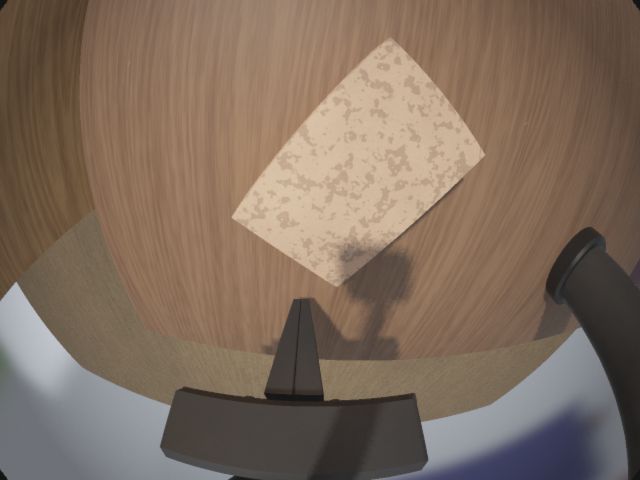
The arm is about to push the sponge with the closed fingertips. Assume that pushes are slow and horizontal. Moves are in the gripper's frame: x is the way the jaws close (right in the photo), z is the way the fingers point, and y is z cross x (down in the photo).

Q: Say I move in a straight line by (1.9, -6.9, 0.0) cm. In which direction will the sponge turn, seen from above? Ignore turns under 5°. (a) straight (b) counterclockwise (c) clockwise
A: a

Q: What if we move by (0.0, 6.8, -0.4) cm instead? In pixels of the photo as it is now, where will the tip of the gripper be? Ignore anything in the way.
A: (305, 359)

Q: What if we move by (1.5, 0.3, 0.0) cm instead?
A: (325, 305)

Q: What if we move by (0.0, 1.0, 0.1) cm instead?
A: (302, 311)

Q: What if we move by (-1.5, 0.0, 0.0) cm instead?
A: (278, 302)

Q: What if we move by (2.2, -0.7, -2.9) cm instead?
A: (338, 332)
